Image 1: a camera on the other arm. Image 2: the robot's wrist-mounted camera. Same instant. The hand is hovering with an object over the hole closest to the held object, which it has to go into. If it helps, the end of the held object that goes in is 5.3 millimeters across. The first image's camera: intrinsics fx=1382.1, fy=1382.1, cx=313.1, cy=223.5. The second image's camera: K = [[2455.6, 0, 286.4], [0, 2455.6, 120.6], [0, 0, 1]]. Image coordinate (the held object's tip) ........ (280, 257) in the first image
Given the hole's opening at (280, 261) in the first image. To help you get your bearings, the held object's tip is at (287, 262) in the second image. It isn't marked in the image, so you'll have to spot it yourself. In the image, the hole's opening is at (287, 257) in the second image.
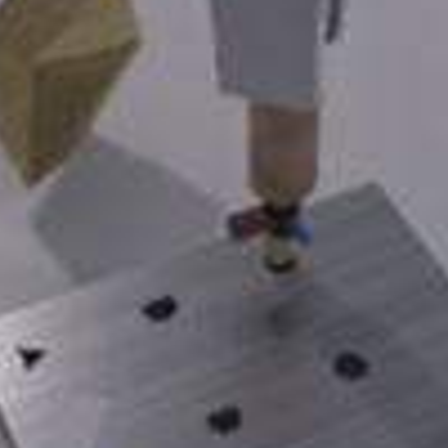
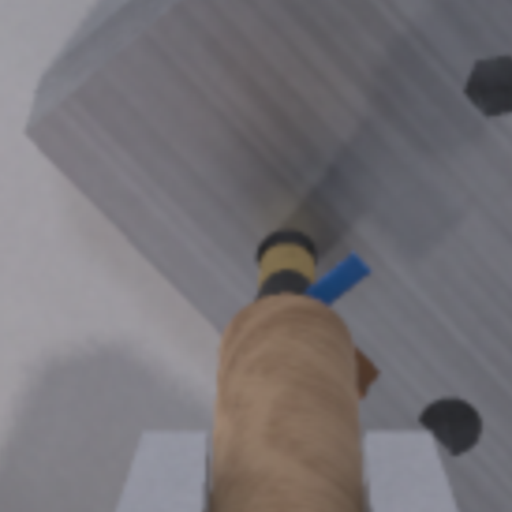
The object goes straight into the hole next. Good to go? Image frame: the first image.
Yes. It's lined up and straight, so slide it straight in.
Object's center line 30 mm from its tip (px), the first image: (283, 140)
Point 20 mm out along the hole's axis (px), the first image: (283, 186)
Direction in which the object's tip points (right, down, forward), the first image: [-0.03, 0.67, 0.74]
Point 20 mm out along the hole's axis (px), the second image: (287, 346)
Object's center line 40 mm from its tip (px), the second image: (286, 460)
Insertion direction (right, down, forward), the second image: [0.00, -0.34, 0.94]
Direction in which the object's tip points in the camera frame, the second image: [0.00, -0.34, 0.94]
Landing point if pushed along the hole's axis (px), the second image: (287, 258)
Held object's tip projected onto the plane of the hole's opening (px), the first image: (280, 261)
